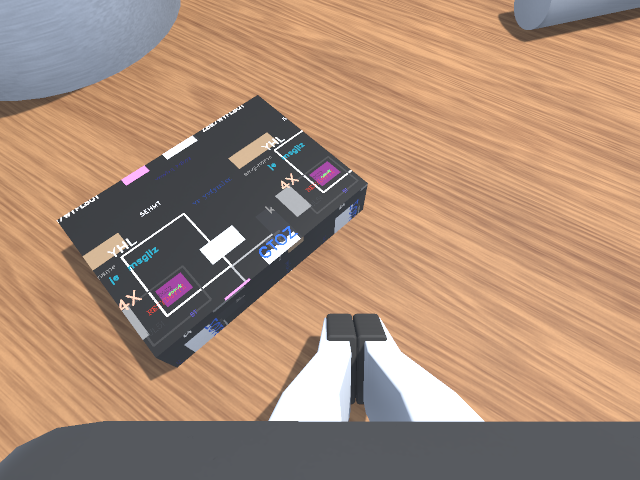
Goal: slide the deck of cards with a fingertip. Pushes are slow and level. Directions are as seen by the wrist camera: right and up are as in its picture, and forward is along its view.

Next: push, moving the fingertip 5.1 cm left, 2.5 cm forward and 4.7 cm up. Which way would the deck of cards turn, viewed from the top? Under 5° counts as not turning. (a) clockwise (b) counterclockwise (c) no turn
c

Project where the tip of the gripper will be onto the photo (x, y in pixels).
[214, 205]

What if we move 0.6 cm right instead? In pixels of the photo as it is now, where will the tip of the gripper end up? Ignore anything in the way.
[372, 344]

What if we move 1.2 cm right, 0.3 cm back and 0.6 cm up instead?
[391, 328]

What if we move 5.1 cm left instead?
[191, 344]
